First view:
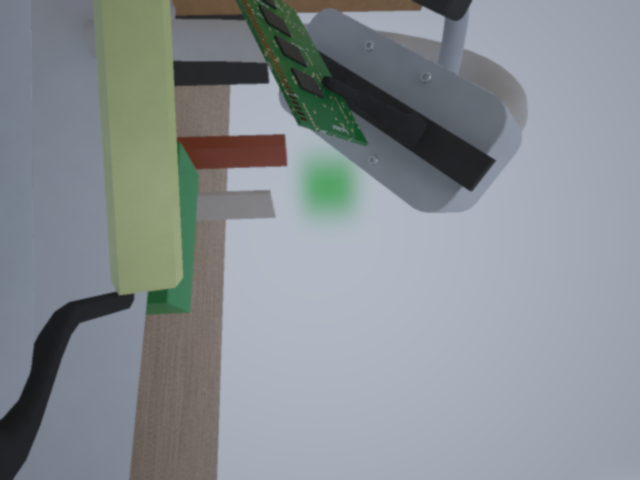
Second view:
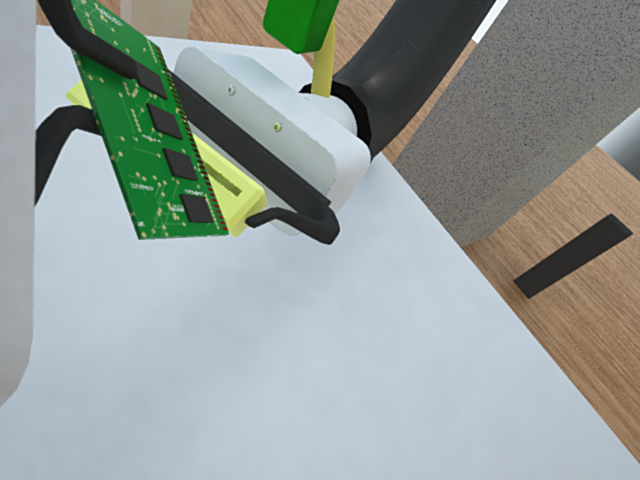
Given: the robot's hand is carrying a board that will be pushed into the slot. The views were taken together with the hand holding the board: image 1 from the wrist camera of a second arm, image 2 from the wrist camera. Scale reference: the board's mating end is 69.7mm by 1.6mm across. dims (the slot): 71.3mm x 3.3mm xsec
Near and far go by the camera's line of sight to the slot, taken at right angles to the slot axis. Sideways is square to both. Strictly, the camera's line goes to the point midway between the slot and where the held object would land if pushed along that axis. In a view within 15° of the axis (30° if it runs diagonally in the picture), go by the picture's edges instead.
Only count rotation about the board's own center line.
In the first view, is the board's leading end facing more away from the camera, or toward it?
toward
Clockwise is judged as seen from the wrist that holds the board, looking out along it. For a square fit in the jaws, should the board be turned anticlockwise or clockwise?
clockwise
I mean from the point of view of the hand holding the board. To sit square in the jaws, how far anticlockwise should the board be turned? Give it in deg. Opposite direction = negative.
-23
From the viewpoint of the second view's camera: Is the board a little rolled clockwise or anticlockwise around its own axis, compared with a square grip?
anticlockwise
